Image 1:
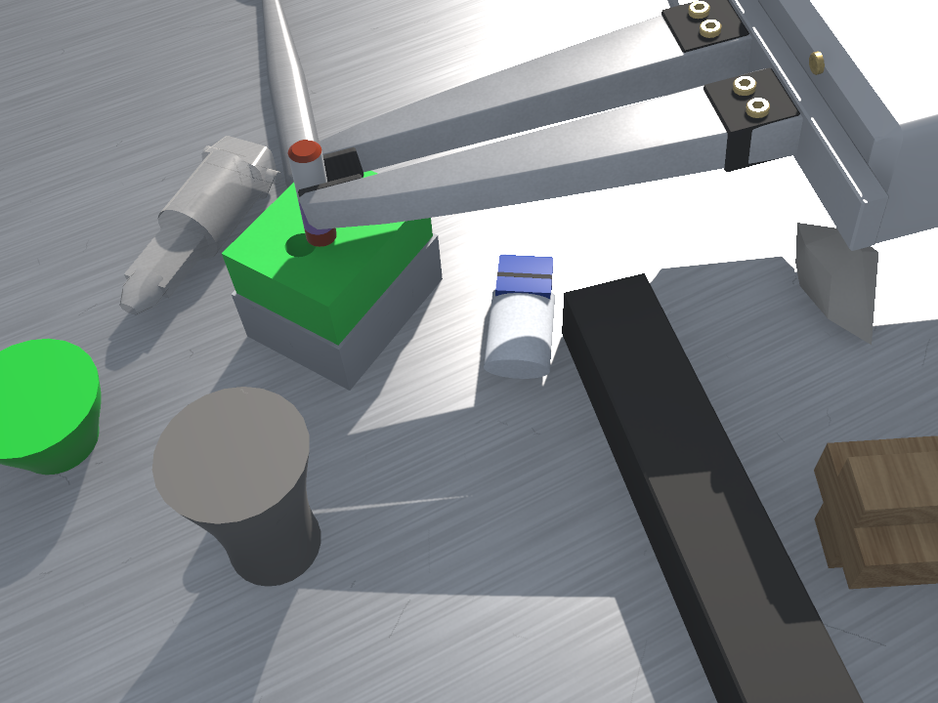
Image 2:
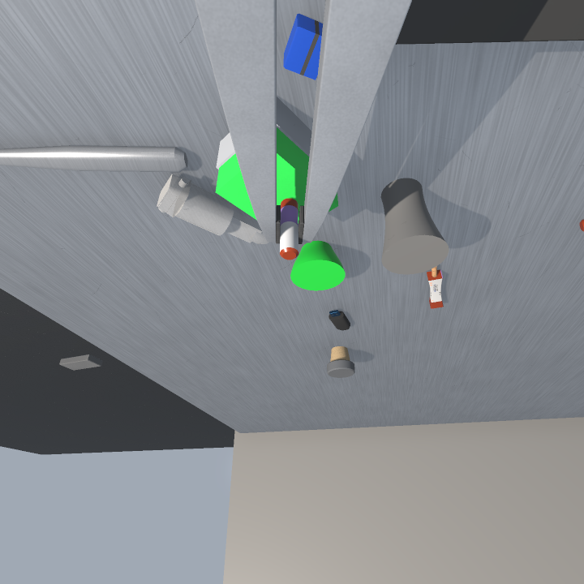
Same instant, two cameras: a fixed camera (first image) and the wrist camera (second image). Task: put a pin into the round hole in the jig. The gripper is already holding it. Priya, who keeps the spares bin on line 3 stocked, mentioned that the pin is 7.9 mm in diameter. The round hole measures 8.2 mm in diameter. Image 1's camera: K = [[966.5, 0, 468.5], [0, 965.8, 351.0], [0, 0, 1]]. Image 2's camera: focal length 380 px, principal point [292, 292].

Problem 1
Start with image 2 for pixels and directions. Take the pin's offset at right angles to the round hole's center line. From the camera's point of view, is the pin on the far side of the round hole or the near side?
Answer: The near side
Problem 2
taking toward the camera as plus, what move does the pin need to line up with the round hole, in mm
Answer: -5.7 mm
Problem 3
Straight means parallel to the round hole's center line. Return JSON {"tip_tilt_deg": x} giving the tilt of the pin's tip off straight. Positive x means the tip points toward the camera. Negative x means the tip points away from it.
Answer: {"tip_tilt_deg": -2}
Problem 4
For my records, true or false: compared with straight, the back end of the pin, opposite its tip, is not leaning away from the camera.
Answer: True
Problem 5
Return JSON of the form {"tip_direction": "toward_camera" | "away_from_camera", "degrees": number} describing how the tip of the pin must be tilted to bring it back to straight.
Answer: {"tip_direction": "toward_camera", "degrees": 2}
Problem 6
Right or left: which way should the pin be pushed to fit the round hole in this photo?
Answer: It should be pushed to the right.
